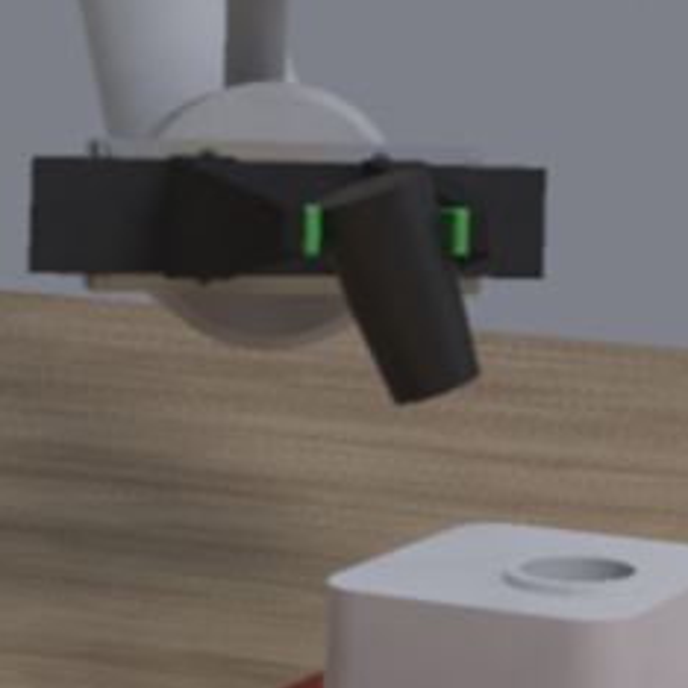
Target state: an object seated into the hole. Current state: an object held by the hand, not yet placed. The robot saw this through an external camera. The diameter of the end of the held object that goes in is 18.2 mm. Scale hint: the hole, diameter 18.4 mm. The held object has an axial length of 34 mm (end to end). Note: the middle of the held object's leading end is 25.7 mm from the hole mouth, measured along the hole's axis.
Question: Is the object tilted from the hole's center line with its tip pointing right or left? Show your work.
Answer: Tip at (437, 387)
30 mm back along its center line: (376, 214)
If it were straight, that would be at (445, 202)
The difference has a component of 67.8 px left
At about 6.31 px/mm, that's 67.8 / 6.31 = 10.7 mm
Its top leans asin(10.7 / 30) = 21° that way, so its tip points right
Answer: right
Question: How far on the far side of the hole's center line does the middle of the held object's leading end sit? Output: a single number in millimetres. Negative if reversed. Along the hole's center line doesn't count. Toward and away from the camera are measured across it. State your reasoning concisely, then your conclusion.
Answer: Tip at (437, 387), hole at (578, 569)
Gap along the axis ≈ 25.7 mm
Pushed straight in, it lands at (430, 544)
Its miss has a component of 21.8 px farther from the camera
Scale that way ≈ 1.37 px/mm
Offset = 21.8 / 1.37 = 15.9 mm
Answer: 15.9
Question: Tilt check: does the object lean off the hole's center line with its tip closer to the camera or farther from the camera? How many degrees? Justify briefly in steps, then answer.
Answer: If it were straight, the object would be seen about 81° from end-on
It's seen about 78° from end-on
Its top leans 81 - 78 = 3° closer to the camera, so its tip points farther from the camera
Answer: farther, 3°
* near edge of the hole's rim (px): (579, 582)
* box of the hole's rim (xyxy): [519, 556, 636, 582]
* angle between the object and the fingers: 95°
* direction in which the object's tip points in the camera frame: [0.30, 0.94, 0.15]
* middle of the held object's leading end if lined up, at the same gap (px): (585, 407)
